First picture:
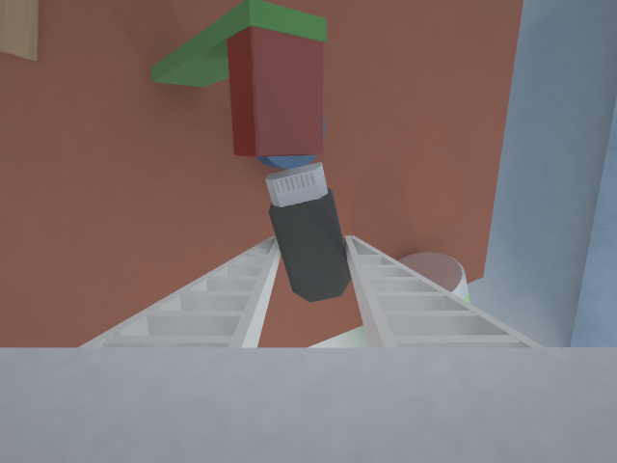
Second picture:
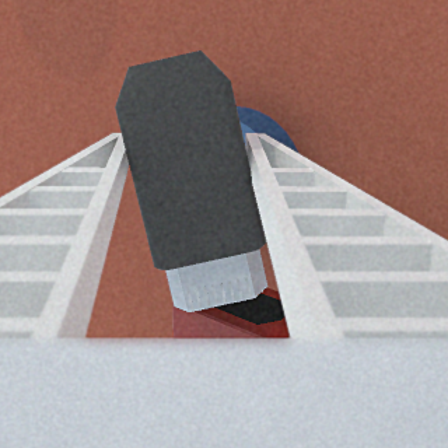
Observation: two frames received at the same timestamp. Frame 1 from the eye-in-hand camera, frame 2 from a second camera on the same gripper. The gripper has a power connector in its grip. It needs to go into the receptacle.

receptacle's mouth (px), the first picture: [279, 155]
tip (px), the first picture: [293, 171]
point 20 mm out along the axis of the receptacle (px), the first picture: [281, 219]
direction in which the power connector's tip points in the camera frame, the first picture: [-0.22, -0.89, -0.40]
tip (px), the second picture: [221, 295]
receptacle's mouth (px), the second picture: [243, 302]
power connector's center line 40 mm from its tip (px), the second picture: [170, 77]
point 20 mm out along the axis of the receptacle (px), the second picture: [245, 204]
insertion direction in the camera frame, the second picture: [0.01, 0.96, 0.28]
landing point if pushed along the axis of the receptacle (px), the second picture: [220, 317]
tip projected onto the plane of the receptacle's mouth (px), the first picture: [293, 155]
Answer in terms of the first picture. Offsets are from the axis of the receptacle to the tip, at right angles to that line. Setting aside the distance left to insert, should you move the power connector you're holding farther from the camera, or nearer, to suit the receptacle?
Farther
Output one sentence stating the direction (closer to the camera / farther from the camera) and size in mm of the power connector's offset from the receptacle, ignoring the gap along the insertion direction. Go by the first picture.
The power connector is 5.3 mm closer to the camera.
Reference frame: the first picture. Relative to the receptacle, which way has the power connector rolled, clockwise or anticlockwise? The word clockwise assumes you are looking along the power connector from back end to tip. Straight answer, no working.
anticlockwise
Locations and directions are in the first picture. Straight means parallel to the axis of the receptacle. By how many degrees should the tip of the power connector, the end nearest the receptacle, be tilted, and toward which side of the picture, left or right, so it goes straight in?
13° to the right
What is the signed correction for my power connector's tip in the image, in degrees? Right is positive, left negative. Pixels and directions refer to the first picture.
13°
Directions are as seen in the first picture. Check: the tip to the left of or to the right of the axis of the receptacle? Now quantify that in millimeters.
right, 4.1 mm
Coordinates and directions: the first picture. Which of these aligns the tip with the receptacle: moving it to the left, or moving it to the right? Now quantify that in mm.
left, 4.1 mm
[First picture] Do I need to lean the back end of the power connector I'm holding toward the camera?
Yes.
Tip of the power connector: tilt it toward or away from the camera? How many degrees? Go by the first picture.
Away, 8°
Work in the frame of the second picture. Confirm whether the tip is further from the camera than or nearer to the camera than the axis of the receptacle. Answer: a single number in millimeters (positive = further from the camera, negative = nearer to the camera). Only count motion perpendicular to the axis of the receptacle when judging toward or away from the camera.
-5.3
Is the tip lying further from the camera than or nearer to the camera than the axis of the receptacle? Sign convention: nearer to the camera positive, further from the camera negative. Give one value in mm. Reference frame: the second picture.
+5.3
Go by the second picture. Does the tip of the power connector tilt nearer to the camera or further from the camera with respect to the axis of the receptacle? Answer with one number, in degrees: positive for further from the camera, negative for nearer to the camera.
-9
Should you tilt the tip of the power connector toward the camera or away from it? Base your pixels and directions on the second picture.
away
